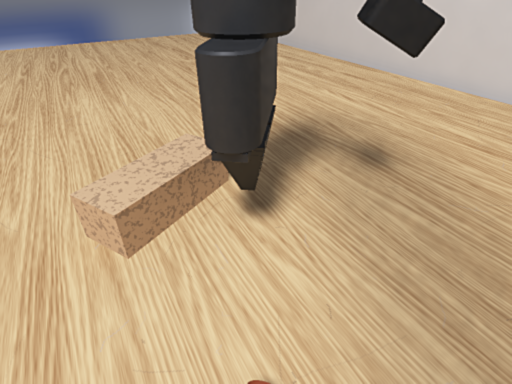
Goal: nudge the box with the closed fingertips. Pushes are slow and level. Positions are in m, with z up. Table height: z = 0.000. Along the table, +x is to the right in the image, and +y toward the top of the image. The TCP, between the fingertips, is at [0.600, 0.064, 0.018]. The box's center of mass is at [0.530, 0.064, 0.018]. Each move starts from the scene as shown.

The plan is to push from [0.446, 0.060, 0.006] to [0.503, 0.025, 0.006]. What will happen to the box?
It slides, and turns counterclockwise by about 25° (seen from above).

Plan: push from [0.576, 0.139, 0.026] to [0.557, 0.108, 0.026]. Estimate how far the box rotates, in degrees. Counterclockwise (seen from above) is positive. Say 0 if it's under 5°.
0

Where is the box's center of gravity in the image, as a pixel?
[161, 186]
